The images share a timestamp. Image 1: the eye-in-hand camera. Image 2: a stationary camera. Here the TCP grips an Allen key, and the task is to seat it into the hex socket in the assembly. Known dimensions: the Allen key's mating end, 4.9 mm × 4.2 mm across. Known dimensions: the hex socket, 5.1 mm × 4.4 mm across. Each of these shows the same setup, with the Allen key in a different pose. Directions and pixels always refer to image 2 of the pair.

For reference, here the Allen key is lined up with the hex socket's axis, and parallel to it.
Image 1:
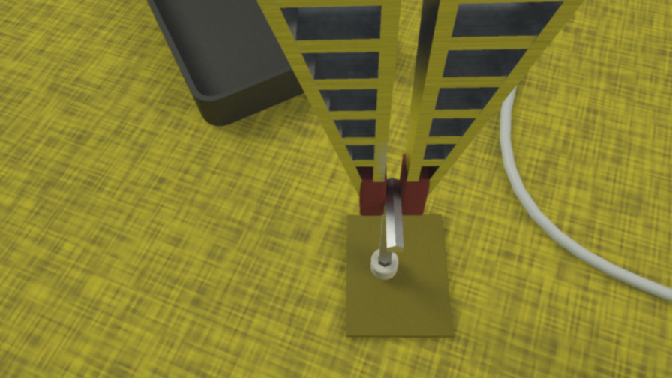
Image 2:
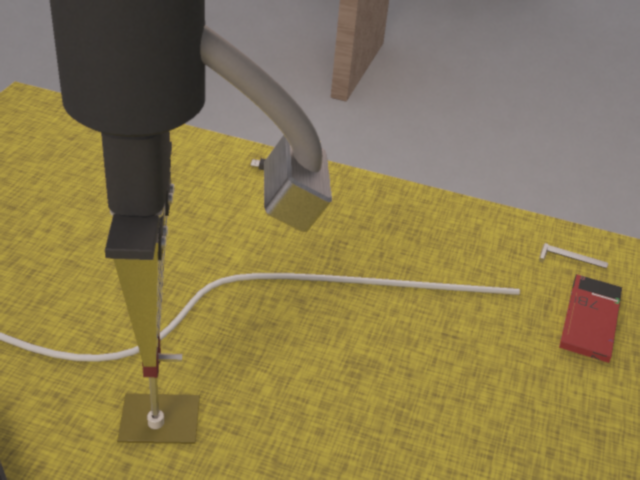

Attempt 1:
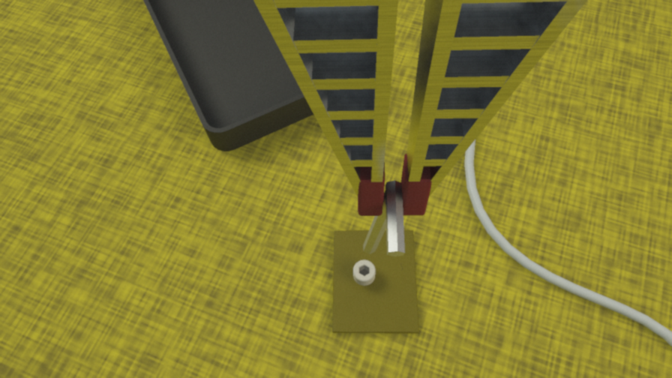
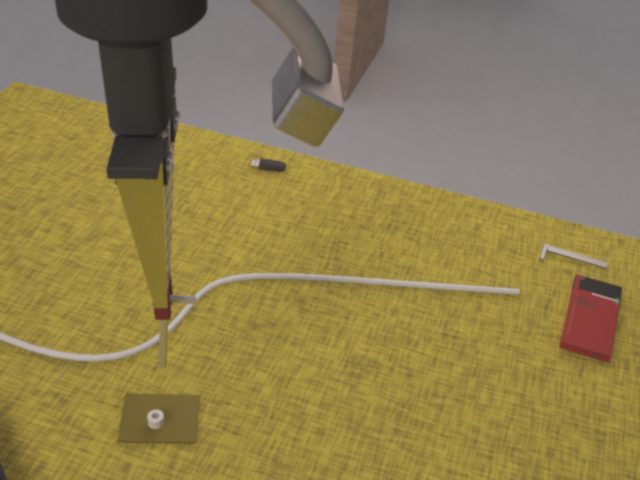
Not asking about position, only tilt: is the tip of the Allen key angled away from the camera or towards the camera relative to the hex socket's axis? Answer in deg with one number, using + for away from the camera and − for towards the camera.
-6
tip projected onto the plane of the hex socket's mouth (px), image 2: (165, 413)
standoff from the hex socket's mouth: 43 mm

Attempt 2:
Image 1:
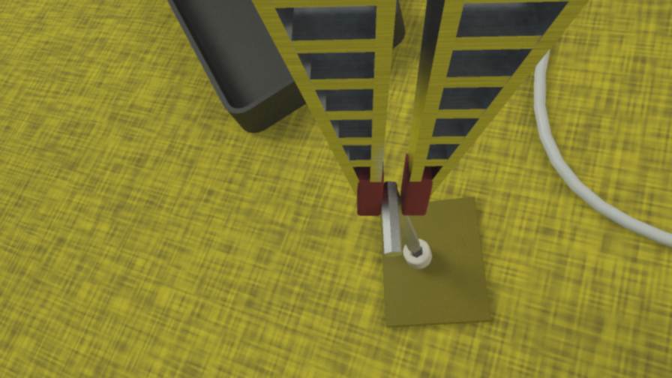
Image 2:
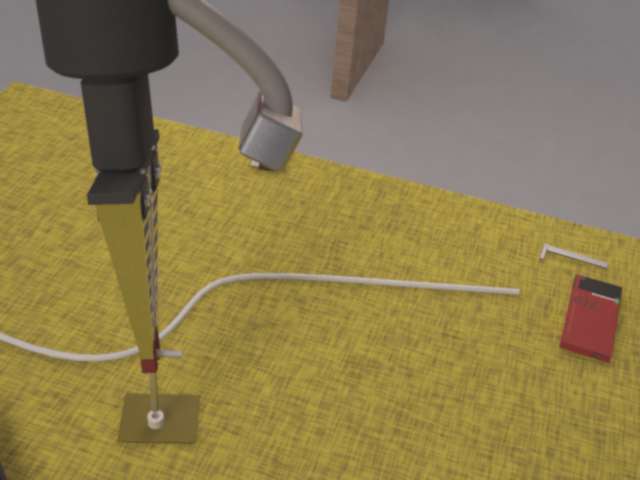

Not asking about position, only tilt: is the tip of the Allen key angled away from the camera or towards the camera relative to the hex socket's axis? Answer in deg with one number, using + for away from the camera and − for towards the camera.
0
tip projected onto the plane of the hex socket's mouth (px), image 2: (155, 415)
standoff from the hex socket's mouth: 5 mm

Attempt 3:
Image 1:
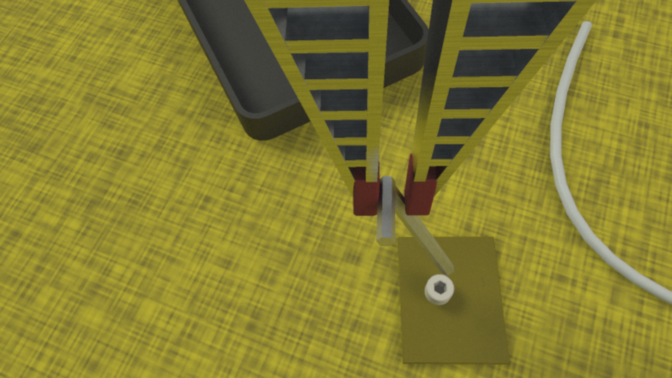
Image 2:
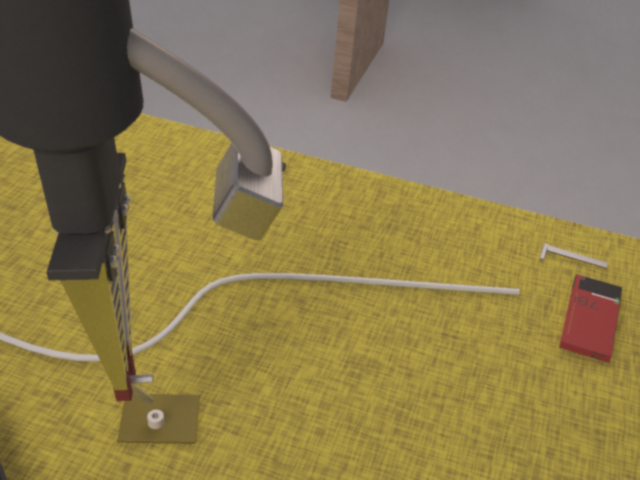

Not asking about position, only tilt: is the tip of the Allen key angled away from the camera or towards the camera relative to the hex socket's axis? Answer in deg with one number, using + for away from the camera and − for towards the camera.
25
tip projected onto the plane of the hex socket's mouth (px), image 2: (151, 414)
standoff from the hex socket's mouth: 13 mm

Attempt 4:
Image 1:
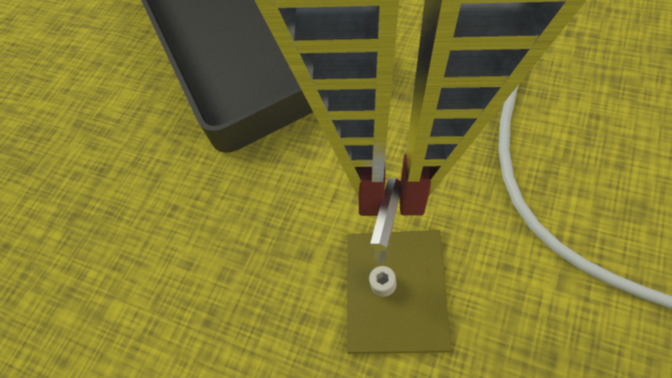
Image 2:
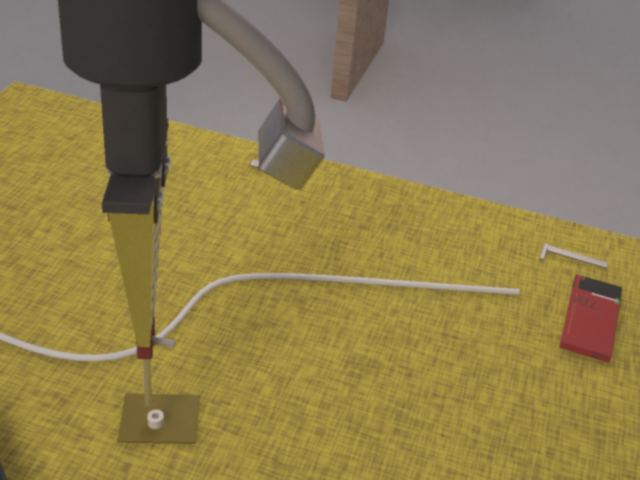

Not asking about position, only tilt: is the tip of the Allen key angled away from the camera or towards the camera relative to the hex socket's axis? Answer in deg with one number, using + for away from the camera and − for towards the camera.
-8
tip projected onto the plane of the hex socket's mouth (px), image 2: (149, 415)
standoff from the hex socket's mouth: 11 mm
